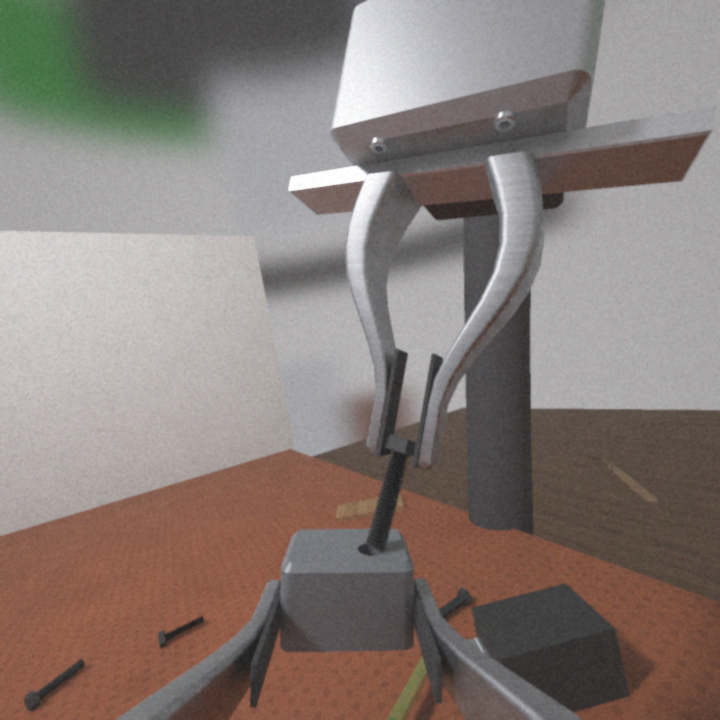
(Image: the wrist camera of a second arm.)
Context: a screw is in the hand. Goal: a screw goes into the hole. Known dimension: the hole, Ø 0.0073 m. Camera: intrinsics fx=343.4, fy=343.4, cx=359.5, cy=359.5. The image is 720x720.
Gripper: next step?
Tilt the screw's back end 16° to the left and 9° nearer to the camera, pivoting on its tip. Shift the screw 1.3 mm to the left. Then guide it straight in.
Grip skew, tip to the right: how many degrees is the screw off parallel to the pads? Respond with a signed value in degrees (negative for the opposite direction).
-2
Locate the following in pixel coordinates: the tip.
[375, 546]
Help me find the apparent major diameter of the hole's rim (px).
26 px
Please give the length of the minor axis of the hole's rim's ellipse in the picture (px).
13 px
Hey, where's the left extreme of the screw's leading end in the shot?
[365, 542]
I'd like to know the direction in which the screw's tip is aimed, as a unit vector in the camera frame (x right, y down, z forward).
[-0.29, 0.94, -0.20]
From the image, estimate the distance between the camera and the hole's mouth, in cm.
10.9 cm
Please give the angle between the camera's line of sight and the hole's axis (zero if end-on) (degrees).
64°
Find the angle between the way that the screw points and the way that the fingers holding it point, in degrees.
11°
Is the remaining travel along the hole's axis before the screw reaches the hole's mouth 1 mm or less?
yes
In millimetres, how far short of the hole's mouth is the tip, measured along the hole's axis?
1.0 mm
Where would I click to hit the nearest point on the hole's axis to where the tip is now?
[370, 545]
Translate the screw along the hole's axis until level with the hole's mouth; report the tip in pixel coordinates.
[375, 549]
